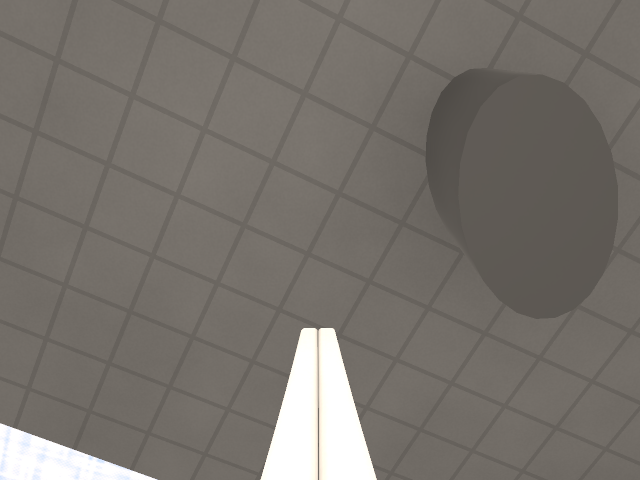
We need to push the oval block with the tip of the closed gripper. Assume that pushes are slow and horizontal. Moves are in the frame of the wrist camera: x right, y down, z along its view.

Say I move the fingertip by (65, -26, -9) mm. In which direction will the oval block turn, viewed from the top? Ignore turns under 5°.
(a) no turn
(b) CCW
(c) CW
b

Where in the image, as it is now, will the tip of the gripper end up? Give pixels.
(562, 248)

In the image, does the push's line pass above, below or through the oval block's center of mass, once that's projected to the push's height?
Below it
